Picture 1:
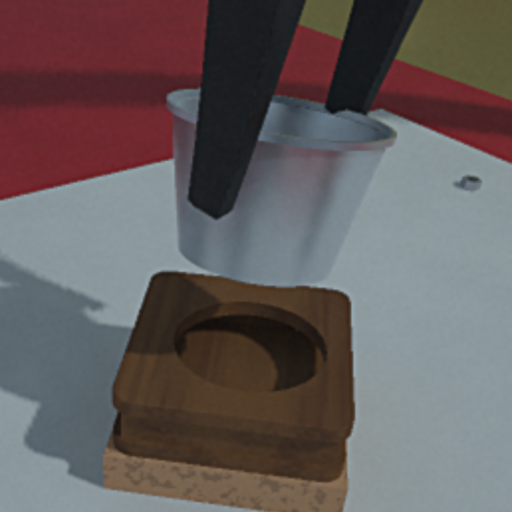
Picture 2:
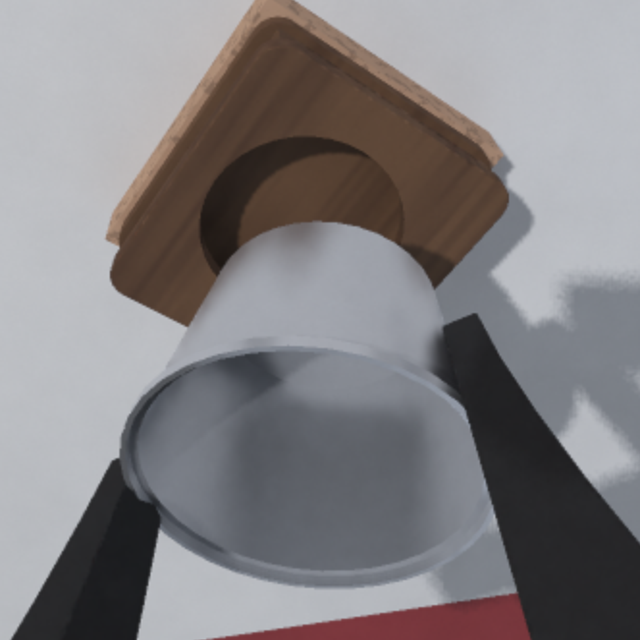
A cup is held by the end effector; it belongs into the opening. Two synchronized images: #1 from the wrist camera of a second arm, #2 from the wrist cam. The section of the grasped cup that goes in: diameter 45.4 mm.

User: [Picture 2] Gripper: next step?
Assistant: Swing the cup's tail end 10° to the right and 5° nearer to the camera, pivoting on its leading end. Move the cup 2.5 mm to the left. Then slide it straight in.
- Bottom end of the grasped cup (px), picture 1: [254, 255]
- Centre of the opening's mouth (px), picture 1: [250, 343]
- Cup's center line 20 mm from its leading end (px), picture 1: [267, 188]
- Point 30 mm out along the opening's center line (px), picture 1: [259, 261]
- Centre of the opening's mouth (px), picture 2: [302, 230]
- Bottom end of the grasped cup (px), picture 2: [324, 311]
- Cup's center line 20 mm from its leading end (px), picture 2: [316, 386]
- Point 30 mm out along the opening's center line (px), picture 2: [311, 305]
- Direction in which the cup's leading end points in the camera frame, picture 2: [0.10, -0.57, 0.82]
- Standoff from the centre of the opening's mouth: 32.9 mm
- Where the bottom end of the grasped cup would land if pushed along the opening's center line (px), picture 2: [312, 228]
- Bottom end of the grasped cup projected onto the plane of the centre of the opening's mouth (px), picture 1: [244, 346]
